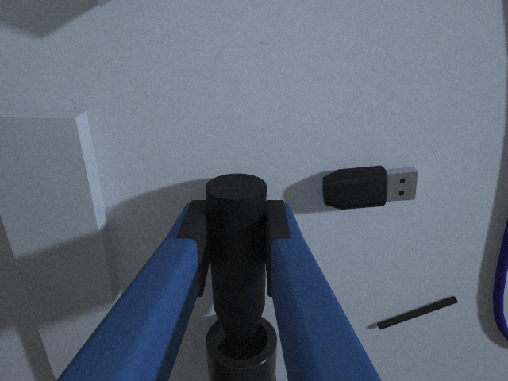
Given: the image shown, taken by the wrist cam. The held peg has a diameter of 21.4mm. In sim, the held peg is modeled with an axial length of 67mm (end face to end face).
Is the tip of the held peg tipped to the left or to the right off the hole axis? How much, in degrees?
0°
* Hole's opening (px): [241, 337]
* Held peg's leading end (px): [239, 325]
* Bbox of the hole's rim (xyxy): [215, 318, 267, 359]
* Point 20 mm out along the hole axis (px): [240, 302]
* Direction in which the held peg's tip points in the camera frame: [0.00, 0.90, 0.44]
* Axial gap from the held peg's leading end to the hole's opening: 7.1 mm
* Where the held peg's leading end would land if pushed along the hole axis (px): [240, 337]
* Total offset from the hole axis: 0.6 mm
